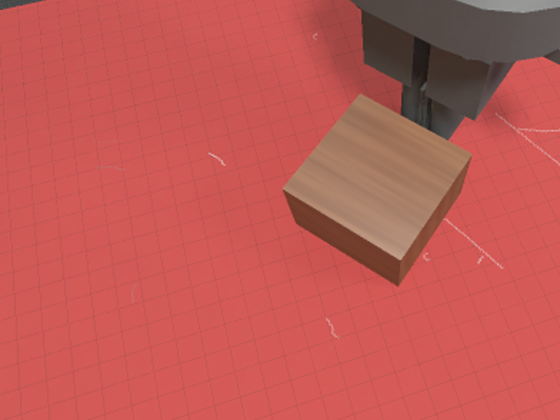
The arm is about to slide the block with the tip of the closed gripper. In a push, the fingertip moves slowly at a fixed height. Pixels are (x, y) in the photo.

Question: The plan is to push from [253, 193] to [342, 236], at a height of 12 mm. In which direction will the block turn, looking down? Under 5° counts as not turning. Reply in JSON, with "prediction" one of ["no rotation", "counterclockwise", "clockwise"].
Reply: {"prediction": "counterclockwise"}
